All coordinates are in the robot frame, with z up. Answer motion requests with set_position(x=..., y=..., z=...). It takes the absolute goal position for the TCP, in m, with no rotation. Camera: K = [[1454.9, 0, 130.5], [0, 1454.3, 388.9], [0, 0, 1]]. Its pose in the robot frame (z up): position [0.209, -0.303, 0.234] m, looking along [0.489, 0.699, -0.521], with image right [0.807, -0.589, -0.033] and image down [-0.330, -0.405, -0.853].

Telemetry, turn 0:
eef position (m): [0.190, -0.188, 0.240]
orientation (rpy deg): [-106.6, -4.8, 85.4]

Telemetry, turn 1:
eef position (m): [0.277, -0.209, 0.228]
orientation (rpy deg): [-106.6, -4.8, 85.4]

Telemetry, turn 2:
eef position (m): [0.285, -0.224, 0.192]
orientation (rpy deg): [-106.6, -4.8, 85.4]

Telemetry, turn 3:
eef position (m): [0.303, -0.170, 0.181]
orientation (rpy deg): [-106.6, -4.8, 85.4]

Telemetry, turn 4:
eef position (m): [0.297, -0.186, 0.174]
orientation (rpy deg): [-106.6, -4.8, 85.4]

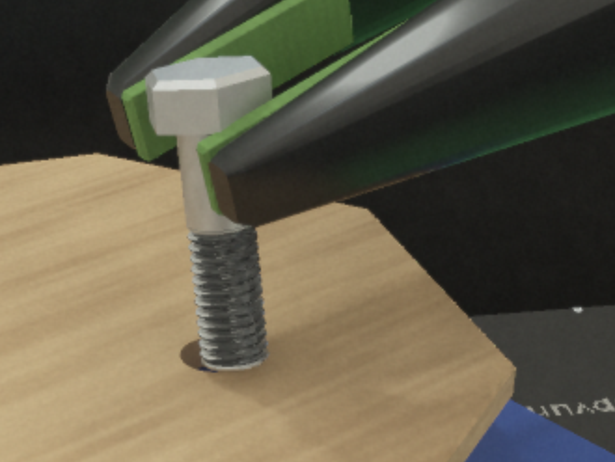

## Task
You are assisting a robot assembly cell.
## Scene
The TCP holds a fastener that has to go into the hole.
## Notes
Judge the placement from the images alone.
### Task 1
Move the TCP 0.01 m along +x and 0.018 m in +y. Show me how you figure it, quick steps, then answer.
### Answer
Now at [0.297, -0.186, 0.174]
Move by [0.010, 0.018, 0.000]
x: 0.297 + 0.010 = 0.307
y: -0.186 + 0.018 = -0.168
z: 0.174 + 0.000 = 0.174
Answer: set_position(x=0.307, y=-0.168, z=0.174)
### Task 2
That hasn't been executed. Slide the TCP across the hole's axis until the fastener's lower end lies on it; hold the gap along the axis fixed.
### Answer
set_position(x=0.297, y=-0.182, z=0.174)
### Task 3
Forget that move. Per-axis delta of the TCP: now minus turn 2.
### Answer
[0.012, 0.038, -0.018]
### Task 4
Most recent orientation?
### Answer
[-106.6, -4.8, 85.4]
